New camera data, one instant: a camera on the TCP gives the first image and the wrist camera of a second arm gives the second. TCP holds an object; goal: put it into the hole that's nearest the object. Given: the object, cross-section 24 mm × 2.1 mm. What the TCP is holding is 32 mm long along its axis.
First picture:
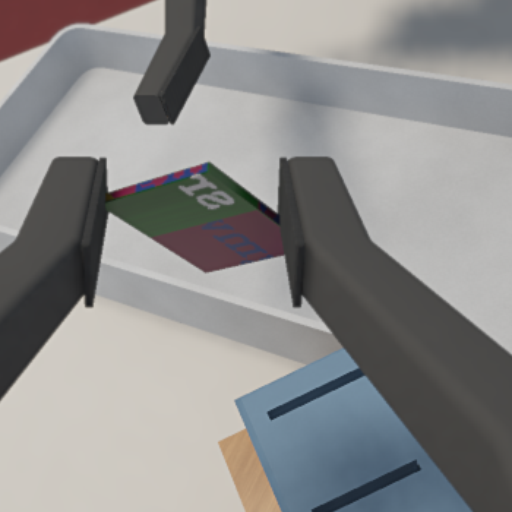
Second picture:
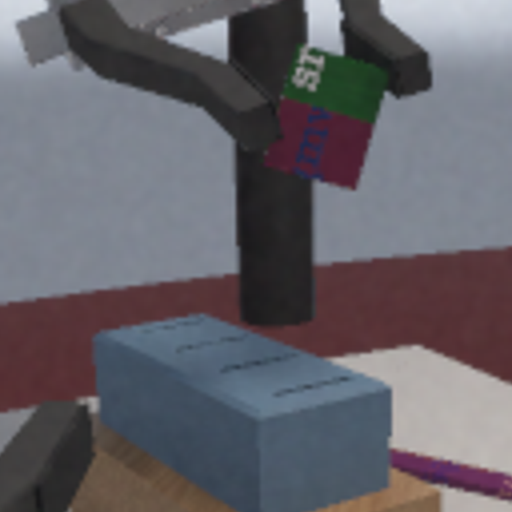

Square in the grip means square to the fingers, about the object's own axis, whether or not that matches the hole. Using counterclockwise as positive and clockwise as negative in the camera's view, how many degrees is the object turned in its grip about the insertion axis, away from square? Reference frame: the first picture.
-6.5°

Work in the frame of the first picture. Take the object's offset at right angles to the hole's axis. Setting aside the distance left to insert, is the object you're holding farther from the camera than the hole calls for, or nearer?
Nearer

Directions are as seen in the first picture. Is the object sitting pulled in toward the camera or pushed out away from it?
Pulled in toward the camera, 2 mm.

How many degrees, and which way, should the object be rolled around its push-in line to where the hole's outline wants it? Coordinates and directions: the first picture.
29.9° counterclockwise.

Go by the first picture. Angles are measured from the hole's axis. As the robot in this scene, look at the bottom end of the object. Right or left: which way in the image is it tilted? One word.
right

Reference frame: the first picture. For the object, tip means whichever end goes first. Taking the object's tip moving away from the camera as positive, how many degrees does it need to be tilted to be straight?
-3.0°

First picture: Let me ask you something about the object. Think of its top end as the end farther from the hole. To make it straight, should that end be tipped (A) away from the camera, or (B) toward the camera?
A

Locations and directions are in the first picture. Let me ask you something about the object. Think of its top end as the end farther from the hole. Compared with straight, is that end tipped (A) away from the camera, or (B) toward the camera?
B
